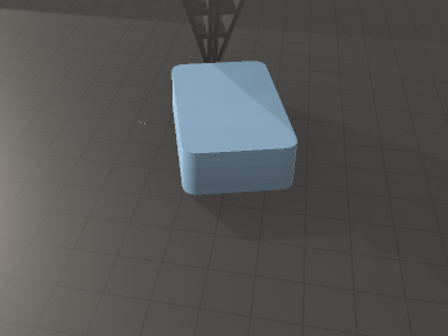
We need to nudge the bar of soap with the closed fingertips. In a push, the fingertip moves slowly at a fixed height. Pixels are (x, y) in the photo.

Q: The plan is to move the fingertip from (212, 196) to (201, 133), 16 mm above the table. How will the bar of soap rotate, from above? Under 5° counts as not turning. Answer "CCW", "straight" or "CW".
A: CW
